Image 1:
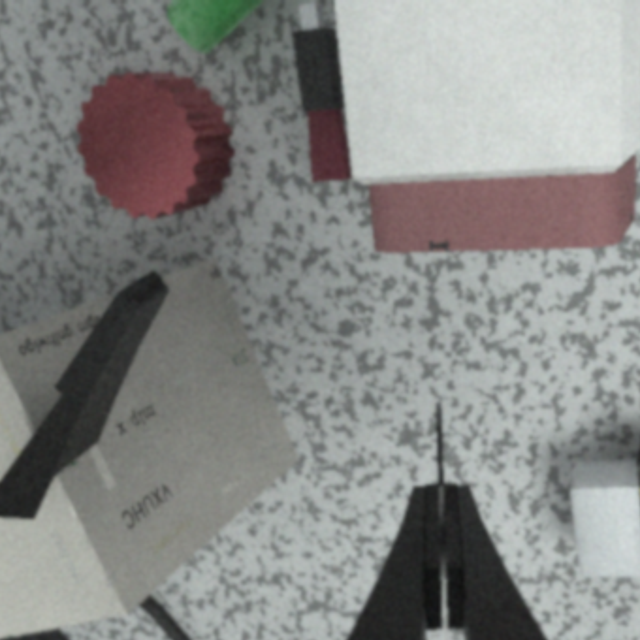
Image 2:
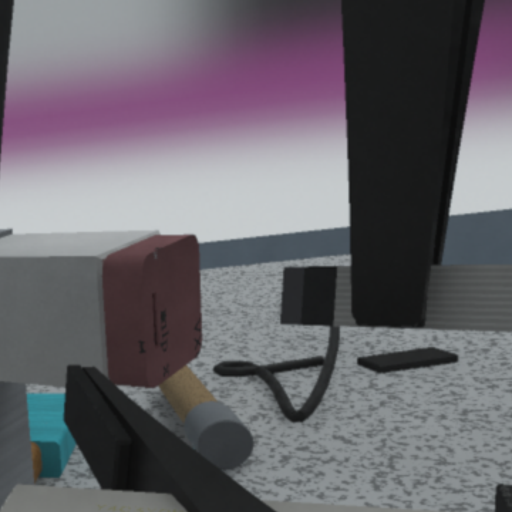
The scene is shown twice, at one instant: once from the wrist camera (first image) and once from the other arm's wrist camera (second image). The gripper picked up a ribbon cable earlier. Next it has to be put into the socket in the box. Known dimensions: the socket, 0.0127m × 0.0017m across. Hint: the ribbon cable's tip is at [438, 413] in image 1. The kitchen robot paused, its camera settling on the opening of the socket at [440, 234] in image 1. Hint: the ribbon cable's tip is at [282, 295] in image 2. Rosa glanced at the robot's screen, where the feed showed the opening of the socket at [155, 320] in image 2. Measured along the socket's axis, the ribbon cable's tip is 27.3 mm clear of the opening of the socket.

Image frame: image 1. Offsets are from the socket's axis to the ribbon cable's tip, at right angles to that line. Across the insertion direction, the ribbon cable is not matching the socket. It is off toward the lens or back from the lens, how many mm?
Toward the lens, 6.3 mm.
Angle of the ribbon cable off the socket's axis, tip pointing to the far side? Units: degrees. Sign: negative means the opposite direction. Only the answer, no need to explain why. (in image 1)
0
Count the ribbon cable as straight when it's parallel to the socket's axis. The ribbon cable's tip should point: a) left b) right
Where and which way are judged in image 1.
a
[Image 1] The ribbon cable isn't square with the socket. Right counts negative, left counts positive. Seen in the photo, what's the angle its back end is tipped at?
3°
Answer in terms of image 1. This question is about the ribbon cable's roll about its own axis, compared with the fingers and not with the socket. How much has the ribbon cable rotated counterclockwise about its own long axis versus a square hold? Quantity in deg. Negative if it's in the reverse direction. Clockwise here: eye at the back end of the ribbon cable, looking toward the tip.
0
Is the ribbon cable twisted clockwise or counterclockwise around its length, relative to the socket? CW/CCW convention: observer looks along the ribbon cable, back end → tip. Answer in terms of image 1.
clockwise
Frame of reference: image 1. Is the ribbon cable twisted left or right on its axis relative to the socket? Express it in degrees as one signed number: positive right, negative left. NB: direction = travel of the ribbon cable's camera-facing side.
17
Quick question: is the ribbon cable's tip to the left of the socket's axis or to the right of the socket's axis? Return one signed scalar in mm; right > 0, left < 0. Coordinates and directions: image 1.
-2.3
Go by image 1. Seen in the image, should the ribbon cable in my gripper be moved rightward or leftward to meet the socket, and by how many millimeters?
Rightward, 2.3 mm
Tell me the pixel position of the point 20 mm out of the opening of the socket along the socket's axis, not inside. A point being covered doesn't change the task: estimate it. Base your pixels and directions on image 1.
[448, 358]
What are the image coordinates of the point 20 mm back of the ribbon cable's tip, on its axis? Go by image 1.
[442, 526]
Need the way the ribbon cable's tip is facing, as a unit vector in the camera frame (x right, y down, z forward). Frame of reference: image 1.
[-0.03, -0.93, -0.36]
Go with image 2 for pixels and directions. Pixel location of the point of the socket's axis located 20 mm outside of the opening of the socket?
[246, 324]
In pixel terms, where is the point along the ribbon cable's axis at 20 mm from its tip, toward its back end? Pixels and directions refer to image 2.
[393, 296]
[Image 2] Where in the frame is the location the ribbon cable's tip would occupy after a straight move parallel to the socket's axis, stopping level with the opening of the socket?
[153, 292]
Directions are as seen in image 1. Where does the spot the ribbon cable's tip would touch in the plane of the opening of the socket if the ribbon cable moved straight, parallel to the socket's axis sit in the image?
[425, 241]
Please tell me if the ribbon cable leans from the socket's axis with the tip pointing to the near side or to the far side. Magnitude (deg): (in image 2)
3° to the far side
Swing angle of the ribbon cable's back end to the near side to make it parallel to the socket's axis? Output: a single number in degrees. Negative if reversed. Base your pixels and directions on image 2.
-3
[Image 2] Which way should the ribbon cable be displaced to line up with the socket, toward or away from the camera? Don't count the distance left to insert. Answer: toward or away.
away
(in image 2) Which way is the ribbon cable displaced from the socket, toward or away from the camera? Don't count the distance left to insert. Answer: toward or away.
toward
